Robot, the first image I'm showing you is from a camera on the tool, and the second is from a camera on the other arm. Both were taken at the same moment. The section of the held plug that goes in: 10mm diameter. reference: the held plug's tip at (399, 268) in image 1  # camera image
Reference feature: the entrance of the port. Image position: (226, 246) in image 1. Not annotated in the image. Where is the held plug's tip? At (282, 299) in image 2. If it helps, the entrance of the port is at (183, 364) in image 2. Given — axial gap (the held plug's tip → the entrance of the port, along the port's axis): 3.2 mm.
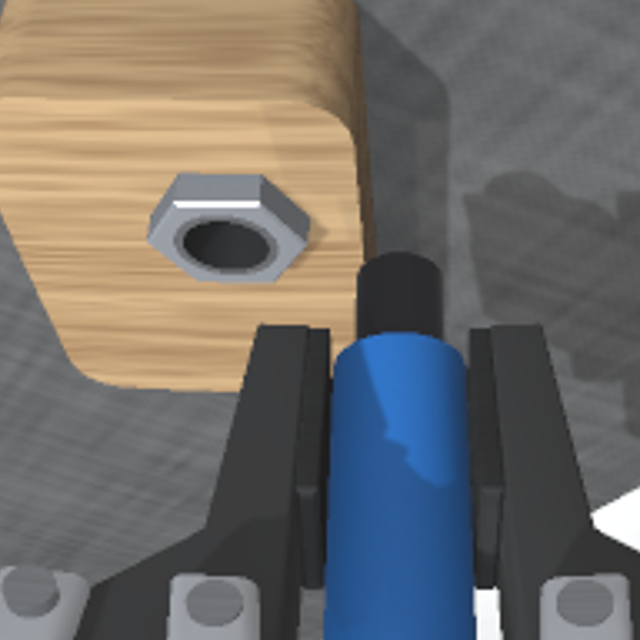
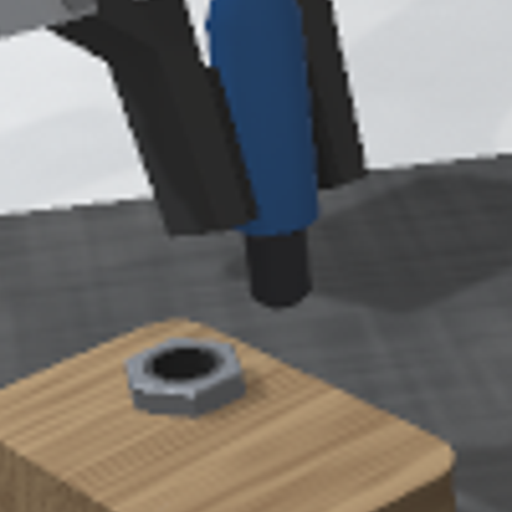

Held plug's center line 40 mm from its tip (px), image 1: (399, 587)
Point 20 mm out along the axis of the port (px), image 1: (208, 393)
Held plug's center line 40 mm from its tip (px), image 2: (257, 56)
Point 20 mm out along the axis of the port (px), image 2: (173, 247)
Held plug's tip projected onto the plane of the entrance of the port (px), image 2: (283, 318)
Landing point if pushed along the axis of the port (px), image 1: (400, 246)
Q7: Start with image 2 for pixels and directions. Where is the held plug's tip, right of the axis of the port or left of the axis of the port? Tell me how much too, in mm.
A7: Right, 16.1 mm
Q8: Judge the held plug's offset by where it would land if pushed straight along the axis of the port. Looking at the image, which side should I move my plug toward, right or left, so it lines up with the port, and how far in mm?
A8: Left, 16.1 mm
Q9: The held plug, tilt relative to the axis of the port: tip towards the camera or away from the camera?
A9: Towards
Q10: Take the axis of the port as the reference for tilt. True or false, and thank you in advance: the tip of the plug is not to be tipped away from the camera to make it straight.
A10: False
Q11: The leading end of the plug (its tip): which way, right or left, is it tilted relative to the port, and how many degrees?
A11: Right, 2°
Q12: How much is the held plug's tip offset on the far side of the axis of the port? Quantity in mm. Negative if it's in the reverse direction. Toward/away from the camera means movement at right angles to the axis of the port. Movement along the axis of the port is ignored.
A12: 13.1
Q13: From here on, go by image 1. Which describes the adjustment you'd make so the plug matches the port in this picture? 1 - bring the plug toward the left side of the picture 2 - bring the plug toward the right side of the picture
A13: 1
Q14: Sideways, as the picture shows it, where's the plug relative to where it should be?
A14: Too far right
